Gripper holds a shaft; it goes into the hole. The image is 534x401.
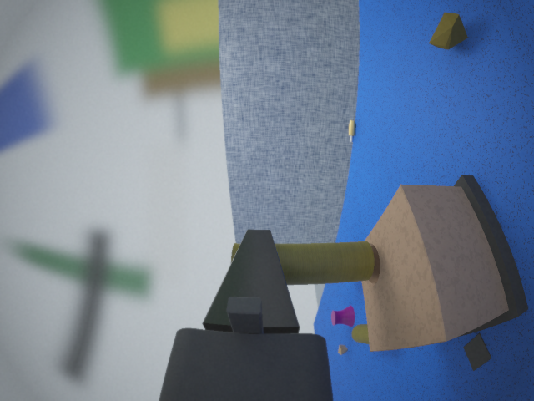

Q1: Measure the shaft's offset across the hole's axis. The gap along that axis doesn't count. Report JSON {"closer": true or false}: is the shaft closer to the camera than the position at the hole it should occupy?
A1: {"closer": true}

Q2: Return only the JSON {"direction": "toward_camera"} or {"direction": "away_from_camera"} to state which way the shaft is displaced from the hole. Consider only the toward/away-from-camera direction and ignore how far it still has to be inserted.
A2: {"direction": "toward_camera"}

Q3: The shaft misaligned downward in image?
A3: No

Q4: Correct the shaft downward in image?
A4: Yes

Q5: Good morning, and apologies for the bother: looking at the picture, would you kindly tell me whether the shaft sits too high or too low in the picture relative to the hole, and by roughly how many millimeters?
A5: Too high, by 3 mm
